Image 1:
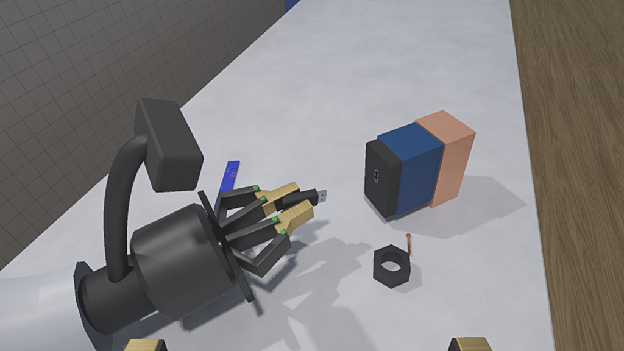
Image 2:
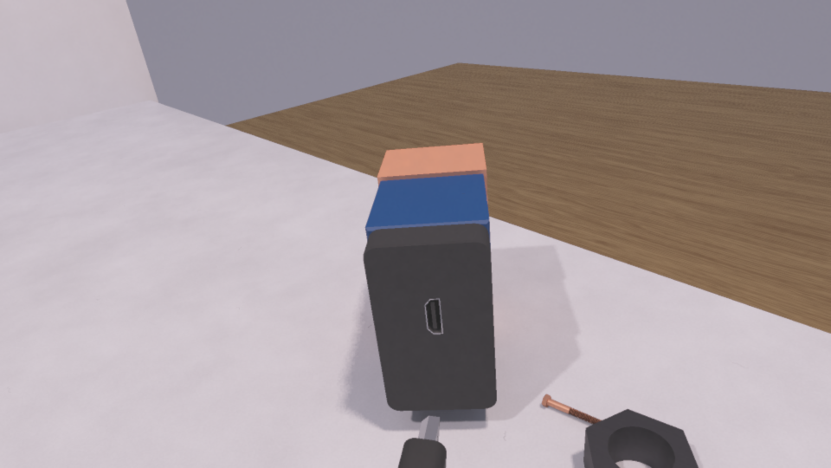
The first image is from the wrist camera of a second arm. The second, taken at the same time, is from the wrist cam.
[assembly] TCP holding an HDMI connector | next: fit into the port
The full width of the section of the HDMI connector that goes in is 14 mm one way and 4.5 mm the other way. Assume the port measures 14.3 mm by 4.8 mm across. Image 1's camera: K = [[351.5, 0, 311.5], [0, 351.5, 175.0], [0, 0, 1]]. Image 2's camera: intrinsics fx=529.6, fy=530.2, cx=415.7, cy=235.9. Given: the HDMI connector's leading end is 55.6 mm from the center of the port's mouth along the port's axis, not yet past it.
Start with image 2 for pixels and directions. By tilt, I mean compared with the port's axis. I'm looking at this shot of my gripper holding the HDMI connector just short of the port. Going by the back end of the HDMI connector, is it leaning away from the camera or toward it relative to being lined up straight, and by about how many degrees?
Toward the camera, 5°
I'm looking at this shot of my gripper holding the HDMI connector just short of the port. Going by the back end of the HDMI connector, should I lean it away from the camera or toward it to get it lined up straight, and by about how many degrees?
Away from the camera, 5°
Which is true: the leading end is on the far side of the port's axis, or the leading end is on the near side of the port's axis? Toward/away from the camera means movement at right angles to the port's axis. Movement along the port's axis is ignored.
near side
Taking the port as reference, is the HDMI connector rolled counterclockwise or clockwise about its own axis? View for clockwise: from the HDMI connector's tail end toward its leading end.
clockwise
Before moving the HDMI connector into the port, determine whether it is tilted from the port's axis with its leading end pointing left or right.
right
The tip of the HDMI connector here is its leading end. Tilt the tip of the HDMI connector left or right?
Left
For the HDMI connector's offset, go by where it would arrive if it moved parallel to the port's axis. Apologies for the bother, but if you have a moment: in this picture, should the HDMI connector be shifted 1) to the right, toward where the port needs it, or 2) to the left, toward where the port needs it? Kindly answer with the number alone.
2
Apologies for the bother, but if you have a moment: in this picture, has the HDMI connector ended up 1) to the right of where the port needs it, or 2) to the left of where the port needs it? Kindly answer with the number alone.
1
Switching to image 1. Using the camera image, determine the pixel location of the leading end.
x=325, y=194
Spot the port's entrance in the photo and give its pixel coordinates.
x=376, y=176
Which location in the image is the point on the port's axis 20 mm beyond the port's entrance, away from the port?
x=358, y=183
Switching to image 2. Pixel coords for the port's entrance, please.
x=433, y=316
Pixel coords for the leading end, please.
x=430, y=437
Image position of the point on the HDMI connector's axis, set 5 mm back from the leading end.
x=427, y=452
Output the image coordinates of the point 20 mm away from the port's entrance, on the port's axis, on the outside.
x=431, y=354
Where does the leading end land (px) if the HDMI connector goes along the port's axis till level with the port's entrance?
x=436, y=308
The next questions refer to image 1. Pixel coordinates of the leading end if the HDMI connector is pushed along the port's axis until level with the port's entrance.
x=377, y=174
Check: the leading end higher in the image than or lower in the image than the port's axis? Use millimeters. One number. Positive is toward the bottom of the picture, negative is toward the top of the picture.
-1.3
